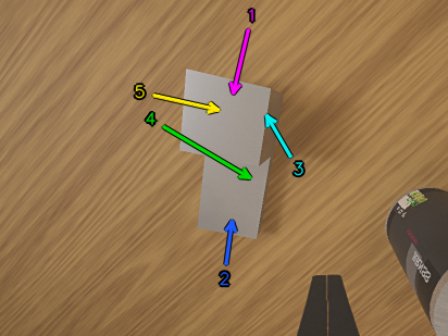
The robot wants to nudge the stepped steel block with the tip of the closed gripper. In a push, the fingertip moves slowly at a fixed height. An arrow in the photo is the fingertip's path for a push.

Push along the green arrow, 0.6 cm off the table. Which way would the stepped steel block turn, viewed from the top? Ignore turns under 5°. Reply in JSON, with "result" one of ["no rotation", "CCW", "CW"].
{"result": "CCW"}
